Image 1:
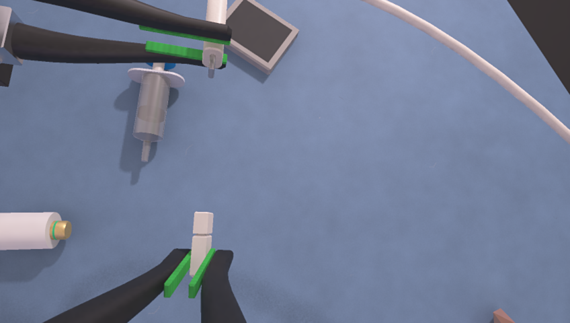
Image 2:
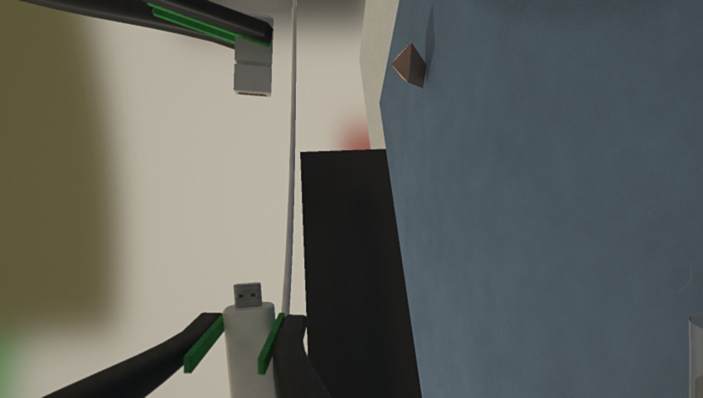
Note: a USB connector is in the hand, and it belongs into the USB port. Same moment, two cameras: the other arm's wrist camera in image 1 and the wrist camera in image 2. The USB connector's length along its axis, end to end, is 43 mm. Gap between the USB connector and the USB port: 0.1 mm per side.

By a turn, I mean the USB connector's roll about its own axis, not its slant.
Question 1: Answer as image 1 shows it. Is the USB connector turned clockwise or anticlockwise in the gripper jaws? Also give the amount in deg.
0 degrees

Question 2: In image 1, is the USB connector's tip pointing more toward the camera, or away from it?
Toward
